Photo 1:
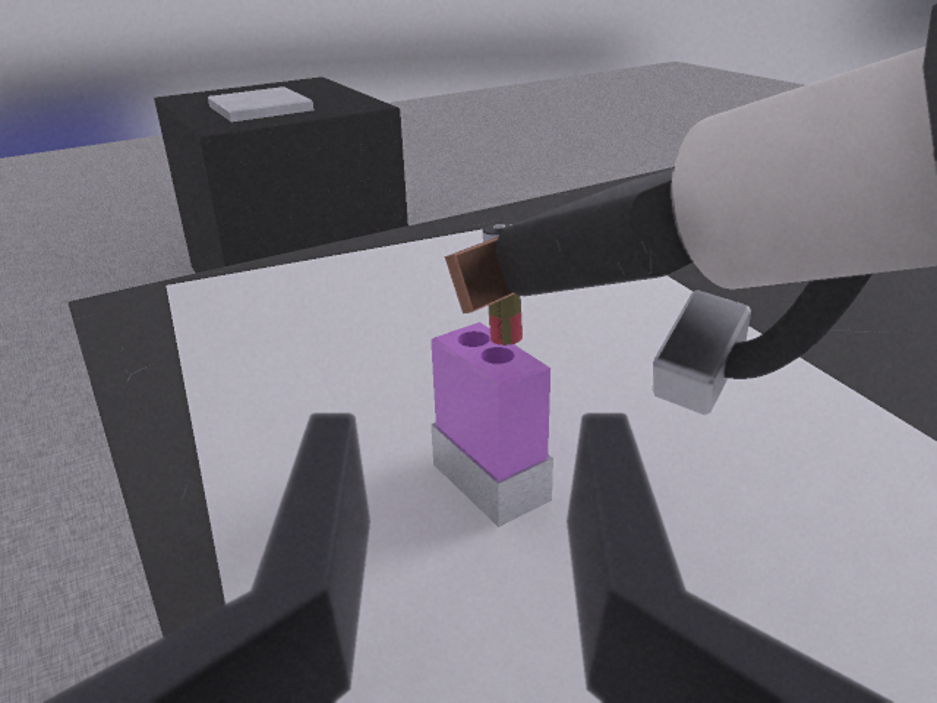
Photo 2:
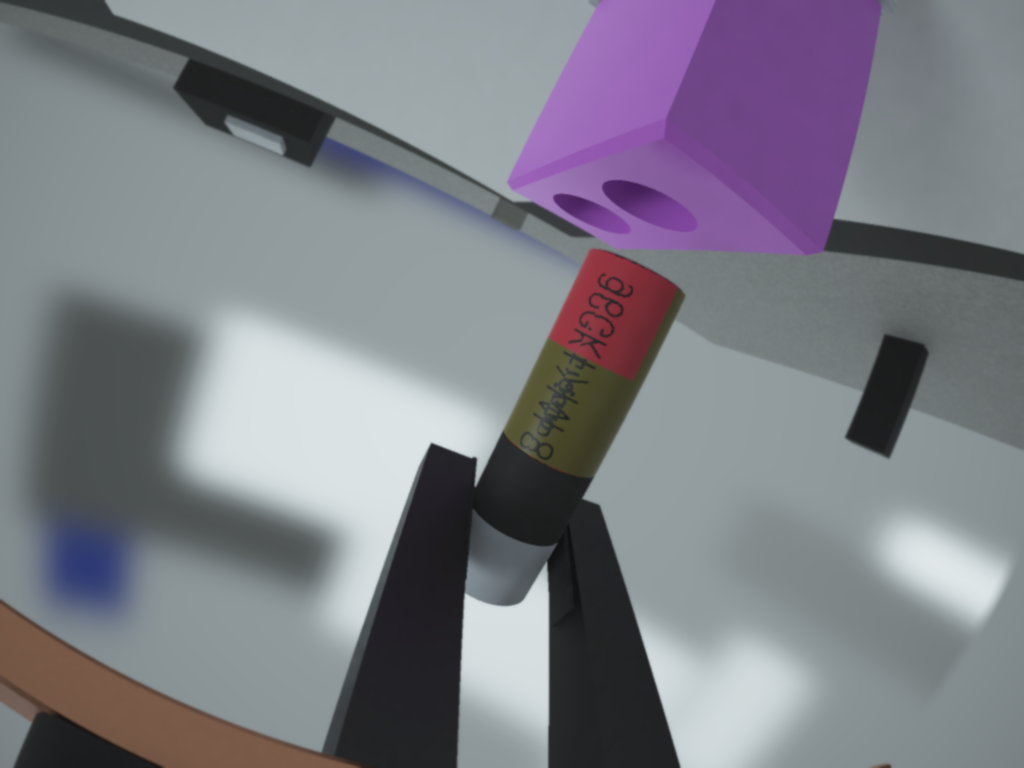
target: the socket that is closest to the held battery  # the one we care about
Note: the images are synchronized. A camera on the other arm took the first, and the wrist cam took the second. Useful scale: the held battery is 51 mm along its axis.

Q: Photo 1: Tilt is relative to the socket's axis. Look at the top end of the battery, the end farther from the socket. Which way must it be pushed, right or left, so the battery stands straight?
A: Right

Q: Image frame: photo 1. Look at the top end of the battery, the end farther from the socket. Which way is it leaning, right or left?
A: Left

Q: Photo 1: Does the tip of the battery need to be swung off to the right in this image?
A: No.

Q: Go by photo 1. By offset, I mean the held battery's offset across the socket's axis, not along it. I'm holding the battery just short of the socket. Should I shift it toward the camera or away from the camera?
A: I should shift it away from the camera.

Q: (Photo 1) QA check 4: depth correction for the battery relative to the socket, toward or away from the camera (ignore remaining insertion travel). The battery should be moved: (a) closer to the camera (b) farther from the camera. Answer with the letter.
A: b

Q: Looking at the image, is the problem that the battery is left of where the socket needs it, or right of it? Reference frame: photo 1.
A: It's right of it.

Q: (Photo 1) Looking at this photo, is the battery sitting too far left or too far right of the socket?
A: It's sitting too far right.

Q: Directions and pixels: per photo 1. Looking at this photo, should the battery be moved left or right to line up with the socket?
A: It should be moved left.

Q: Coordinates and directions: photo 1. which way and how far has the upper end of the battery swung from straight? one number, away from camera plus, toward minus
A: +3°

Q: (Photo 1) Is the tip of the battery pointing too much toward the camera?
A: Yes

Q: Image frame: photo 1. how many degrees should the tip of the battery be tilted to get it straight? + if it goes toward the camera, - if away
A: -3°
